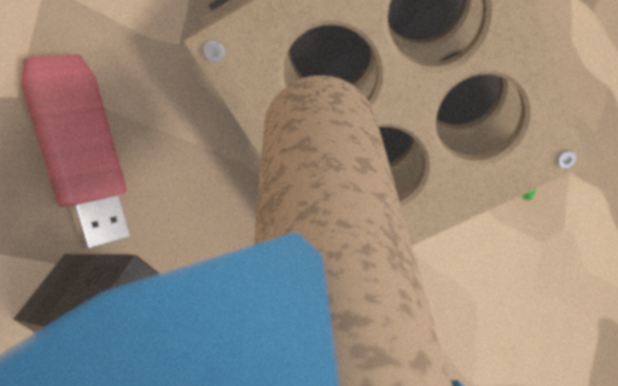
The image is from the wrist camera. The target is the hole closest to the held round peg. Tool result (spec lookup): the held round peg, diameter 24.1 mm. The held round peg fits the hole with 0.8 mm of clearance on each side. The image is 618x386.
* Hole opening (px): (331, 75)
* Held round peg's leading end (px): (320, 131)
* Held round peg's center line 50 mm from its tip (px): (334, 272)
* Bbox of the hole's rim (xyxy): [283, 25, 378, 121]
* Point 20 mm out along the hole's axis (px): (331, 100)
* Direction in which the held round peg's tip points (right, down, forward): [-0.10, -0.59, 0.80]
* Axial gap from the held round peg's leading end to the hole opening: 38.9 mm
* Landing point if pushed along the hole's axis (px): (321, 77)

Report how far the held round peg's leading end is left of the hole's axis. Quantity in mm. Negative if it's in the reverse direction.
2.6

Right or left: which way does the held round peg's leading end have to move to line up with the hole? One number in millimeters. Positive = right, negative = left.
2.6

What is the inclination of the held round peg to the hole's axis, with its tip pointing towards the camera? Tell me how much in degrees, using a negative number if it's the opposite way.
3

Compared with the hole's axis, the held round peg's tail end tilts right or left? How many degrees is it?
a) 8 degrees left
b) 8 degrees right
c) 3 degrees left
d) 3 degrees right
d

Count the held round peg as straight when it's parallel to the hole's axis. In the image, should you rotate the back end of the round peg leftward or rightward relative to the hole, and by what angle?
Leftward, 3°
